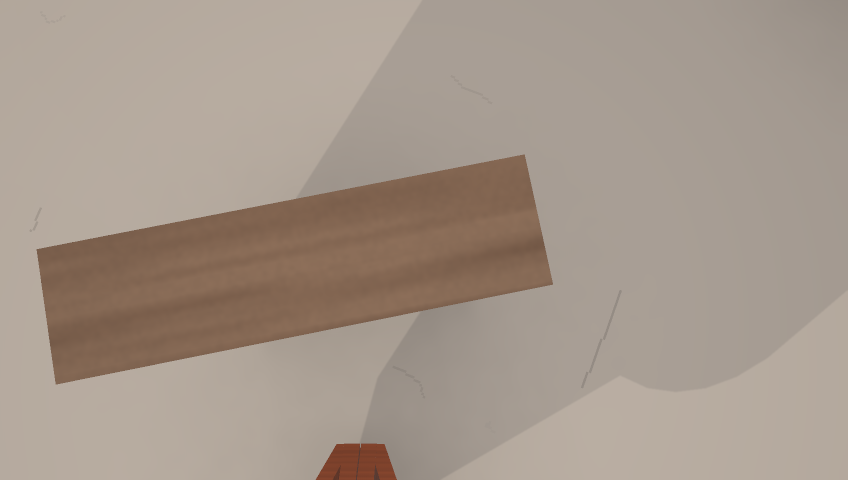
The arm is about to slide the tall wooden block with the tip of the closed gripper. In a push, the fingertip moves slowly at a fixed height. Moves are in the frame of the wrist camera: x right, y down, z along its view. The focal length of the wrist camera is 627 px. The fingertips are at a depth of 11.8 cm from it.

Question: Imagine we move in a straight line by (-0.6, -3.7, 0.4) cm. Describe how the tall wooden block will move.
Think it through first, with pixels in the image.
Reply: The push goes from (362, 478) to (331, 280).
In the image, it goes mostly up.
The center of mass is at (341, 279). Projected to the push's height, it's at (359, 285).
The push's line passes left of the center of mass.
Pushing up, left of the center of mass, turns it clockwise.
Answer: It slides, and turns clockwise by about 30° (seen from above).

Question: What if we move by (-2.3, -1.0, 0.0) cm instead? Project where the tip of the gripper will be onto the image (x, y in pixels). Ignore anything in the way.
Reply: (237, 426)

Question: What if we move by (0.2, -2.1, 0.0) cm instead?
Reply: (371, 366)

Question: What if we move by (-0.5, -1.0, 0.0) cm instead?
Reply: (333, 426)
